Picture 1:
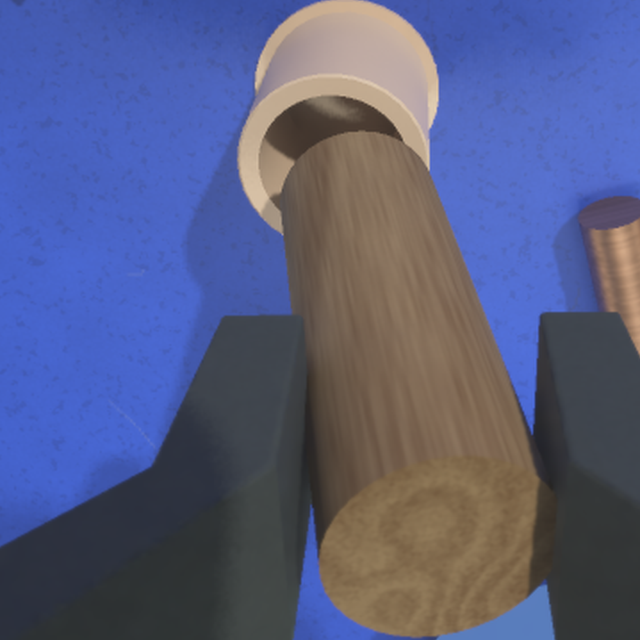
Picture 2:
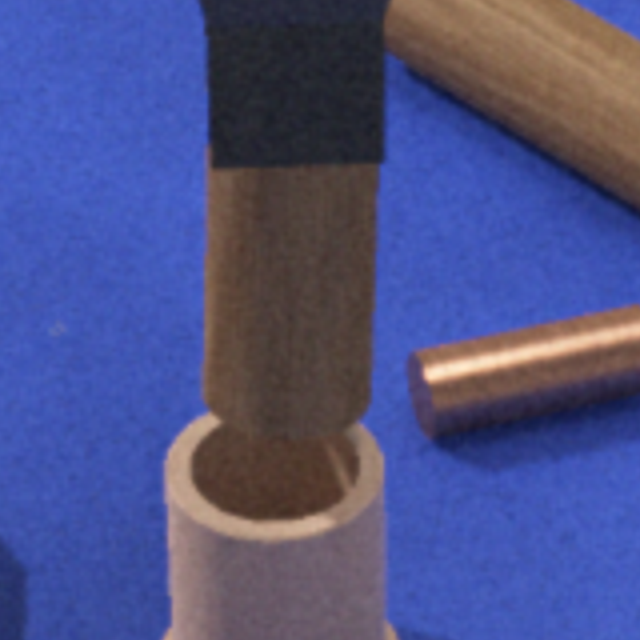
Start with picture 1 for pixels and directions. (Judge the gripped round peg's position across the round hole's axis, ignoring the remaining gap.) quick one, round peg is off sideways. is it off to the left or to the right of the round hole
to the right

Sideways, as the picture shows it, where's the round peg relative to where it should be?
Too far right

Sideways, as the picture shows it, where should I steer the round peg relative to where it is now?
Further left

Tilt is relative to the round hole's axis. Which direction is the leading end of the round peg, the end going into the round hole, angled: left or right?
left

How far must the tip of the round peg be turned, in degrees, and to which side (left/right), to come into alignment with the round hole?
10 degrees, right

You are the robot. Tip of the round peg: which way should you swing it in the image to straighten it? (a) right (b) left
a

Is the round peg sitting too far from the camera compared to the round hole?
Yes
